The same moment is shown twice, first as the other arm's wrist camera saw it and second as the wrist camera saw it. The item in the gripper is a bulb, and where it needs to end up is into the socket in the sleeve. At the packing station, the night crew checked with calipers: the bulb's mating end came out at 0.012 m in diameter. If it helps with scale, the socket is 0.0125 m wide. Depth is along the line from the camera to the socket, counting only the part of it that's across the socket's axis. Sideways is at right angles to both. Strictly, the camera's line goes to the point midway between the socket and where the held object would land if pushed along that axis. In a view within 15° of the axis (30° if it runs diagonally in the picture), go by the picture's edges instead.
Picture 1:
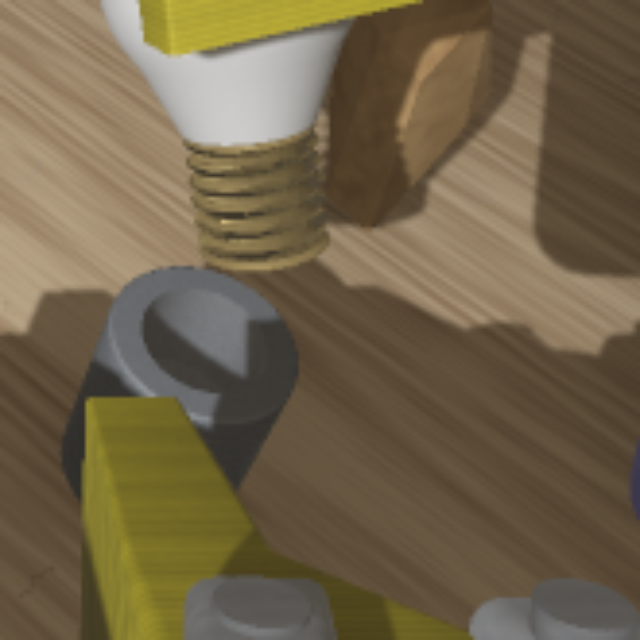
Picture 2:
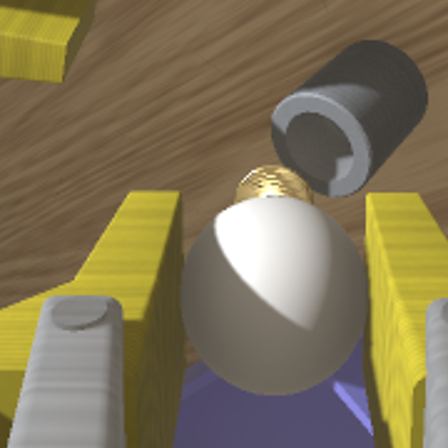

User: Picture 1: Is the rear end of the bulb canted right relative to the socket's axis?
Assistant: No
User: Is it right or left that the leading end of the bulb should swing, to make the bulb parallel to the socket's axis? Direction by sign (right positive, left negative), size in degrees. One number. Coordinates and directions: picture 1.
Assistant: -29.0
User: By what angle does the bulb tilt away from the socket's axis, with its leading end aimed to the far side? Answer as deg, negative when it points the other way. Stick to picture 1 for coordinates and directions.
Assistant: -19.5
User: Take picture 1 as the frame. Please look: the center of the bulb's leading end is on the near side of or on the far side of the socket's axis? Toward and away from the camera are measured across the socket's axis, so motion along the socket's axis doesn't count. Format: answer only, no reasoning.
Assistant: Far side
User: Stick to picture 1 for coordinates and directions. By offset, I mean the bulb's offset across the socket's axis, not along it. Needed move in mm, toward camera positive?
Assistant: 1 mm
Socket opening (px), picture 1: (204, 339)
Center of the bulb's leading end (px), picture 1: (264, 248)
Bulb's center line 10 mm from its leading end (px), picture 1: (250, 144)
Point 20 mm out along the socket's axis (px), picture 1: (267, 203)
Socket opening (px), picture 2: (318, 146)
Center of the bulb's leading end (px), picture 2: (273, 200)
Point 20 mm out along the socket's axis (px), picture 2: (250, 213)
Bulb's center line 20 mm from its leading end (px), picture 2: (273, 267)
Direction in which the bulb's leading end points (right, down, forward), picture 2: [0.02, -0.21, 0.98]
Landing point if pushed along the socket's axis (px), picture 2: (318, 156)
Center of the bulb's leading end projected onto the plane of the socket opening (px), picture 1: (221, 338)
